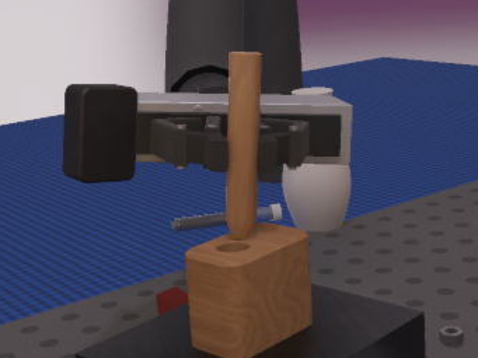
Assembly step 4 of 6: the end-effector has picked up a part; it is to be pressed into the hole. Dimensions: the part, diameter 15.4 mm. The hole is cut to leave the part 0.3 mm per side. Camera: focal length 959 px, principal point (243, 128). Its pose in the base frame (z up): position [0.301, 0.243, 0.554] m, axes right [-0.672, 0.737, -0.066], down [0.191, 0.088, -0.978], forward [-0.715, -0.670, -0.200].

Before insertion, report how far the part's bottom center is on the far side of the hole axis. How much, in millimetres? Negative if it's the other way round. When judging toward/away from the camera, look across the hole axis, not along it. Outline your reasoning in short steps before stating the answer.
Bottom at (240, 237), hole at (232, 246)
Gap along the axis ≈ 0.6 mm
Pushed straight in, it lands at (240, 238)
Its miss has a component of 7.4 px farther from the camera
Scale that way ≈ 0.65 px/mm
Offset = 7.4 / 0.65 = 11.4 mm
Answer: 11.4

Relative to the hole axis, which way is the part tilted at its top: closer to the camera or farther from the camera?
farther

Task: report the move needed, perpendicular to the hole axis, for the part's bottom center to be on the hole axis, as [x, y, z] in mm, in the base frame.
[10.9, 5.1, 0.0]

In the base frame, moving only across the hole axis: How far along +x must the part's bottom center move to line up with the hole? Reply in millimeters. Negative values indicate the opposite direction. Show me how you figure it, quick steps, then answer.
Move right ≈ -3.9 mm, along [-0.70, 0.72, 0.00]
Move farther from the camera ≈ -11.3 mm, along [-0.72, -0.70, 0.00]
x: -3.9 × -0.7 + -11.3 × -0.72 = 10.9 mm
Answer: 10.9

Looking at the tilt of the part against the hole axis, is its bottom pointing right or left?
left

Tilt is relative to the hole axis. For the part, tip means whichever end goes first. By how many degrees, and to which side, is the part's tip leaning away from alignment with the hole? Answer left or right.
5 degrees, left

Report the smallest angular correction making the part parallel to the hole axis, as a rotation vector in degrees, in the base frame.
[1, 7, 0]
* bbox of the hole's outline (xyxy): [216, 240, 249, 251]
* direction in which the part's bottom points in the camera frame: [-0.03, 0.99, 0.13]
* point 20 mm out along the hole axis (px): (230, 206)
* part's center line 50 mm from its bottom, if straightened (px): (233, 137)
